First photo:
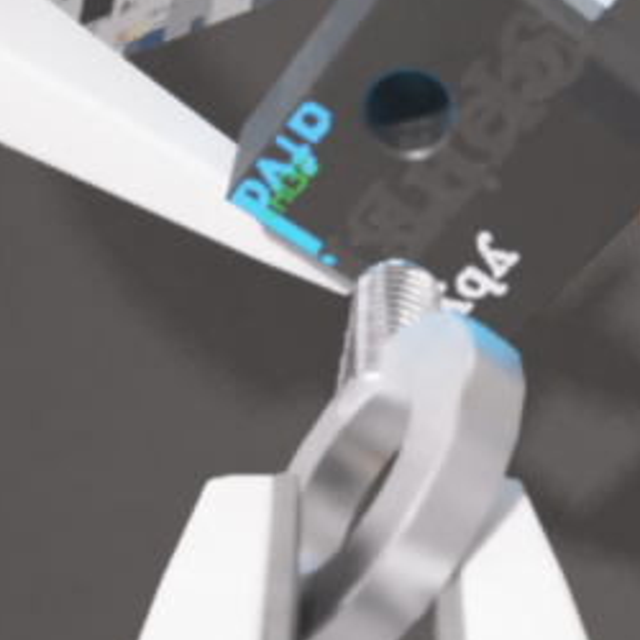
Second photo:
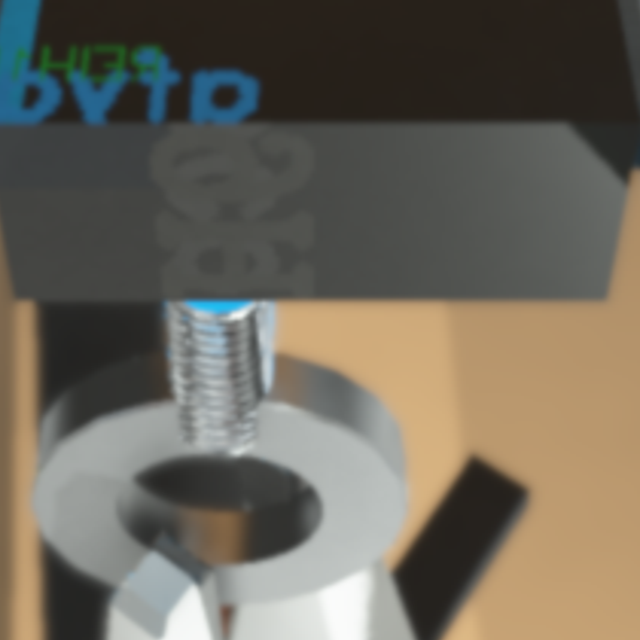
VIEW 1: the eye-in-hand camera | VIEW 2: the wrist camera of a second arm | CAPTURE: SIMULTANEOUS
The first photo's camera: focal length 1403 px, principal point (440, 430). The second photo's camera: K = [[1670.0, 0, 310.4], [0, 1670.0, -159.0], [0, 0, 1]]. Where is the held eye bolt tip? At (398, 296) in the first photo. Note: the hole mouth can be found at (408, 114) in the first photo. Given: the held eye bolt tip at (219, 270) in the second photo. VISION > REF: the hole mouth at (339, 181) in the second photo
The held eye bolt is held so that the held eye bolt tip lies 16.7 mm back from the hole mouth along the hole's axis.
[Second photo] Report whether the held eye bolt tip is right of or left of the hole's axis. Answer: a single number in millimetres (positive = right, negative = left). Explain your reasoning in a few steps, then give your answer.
Leading end at (219, 270), hole at (339, 181)
Gap along the axis ≈ 16.7 mm
Pushed straight in, it lands at (210, 114)
Its miss has a component of 127.3 px left
Scale that way ≈ 15.87 px/mm
Offset = 127.3 / 15.87 = 8.0 mm
Final answer: -8.0
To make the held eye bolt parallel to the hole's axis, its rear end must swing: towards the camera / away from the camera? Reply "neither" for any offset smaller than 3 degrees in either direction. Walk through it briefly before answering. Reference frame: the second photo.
Leading end at (219, 270)
30 mm back along its center line: (221, 501)
If it were straight, that would be at (232, 489)
The difference has a component of 12.8 px towards the camera
At about 11.5 px/mm, that's 12.8 / 11.5 = 1.1 mm
Its rear end leans asin(1.1 / 30) = 2° that way, so its leading end points away from the camera
Final answer: neither
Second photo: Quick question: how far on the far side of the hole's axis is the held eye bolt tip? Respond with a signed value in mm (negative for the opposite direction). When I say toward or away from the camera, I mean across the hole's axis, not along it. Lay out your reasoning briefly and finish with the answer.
The second photo: leading end at (219, 270), hole at (339, 181)
The first photo: leading end at (398, 296), hole at (408, 114)
Let g be the gap along the axis, d the offset away from the second photo's camera, and s the offset to the right in the second photo
s ≈ -8.0 mm
In the second photo it looks 6.4 mm out along the axis: 0.62 g - 0.78 d - 0.05 s = 6.4
In the first photo it looks 16.1 mm out along the axis: 0.43 g + 0.54 d - 0.72 s = 16.1
Solving: g = 16.9 mm, d = 5.7 mm
Final answer: 5.7
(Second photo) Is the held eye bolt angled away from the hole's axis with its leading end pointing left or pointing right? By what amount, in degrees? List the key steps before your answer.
Leading end at (219, 270)
30 mm back along its center line: (221, 501)
If it were straight, that would be at (232, 489)
The difference has a component of 11.1 px left
At about 12.21 px/mm, that's 11.1 / 12.21 = 0.9 mm
Its rear end leans asin(0.9 / 30) = 2° that way, so its leading end points right
Final answer: 2 degrees right
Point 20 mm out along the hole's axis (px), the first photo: (404, 219)
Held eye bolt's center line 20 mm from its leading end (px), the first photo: (379, 433)
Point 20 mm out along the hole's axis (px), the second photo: (336, 363)
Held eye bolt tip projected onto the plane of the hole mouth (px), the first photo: (402, 205)
